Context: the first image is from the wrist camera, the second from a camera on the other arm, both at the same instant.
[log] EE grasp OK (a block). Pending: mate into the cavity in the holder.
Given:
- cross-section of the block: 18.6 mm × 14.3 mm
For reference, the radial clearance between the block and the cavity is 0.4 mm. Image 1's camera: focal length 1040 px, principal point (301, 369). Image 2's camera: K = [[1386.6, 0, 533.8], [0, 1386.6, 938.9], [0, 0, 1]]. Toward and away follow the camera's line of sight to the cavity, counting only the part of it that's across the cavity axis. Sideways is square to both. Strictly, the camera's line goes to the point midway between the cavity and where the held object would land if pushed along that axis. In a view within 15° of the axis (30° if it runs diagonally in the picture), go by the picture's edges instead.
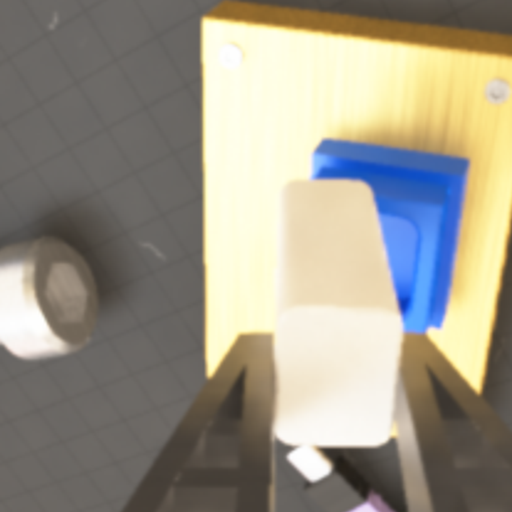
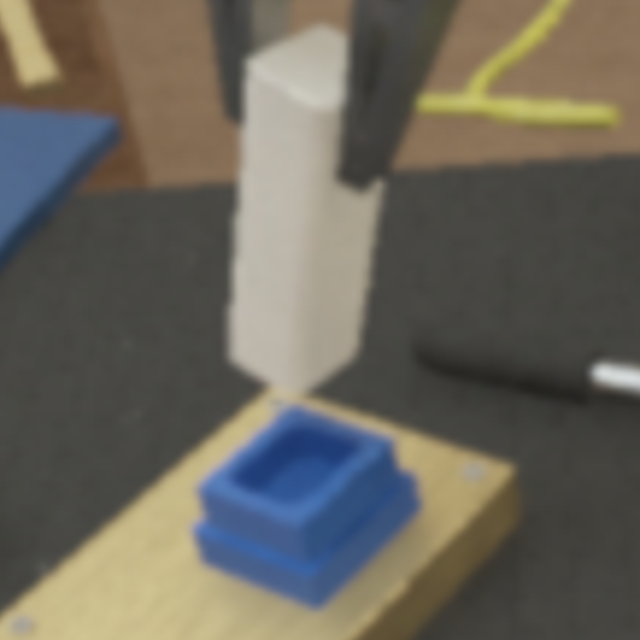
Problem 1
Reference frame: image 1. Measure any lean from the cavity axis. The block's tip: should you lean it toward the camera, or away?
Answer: toward
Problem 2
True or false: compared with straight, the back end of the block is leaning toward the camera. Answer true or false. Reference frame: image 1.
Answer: true
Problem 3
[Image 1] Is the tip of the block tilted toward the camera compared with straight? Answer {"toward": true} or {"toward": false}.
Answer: {"toward": false}
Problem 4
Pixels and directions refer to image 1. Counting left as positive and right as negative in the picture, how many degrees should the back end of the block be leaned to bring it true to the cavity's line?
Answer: 12.7°
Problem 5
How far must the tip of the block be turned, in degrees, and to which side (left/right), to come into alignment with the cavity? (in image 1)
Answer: 12.7 degrees, right
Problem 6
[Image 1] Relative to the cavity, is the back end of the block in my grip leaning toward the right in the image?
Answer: Yes
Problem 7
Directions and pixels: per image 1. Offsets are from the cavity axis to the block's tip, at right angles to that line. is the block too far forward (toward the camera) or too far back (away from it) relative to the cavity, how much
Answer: too far forward, 8 mm
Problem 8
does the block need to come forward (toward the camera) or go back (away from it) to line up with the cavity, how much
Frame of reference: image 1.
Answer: back, 8 mm
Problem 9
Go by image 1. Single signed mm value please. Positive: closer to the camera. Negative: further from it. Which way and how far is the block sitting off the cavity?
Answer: 8
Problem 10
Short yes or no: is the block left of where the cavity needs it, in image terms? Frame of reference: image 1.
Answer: Yes
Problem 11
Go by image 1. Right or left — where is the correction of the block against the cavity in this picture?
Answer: Right
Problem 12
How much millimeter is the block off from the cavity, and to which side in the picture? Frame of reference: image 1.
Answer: 9 mm to the left
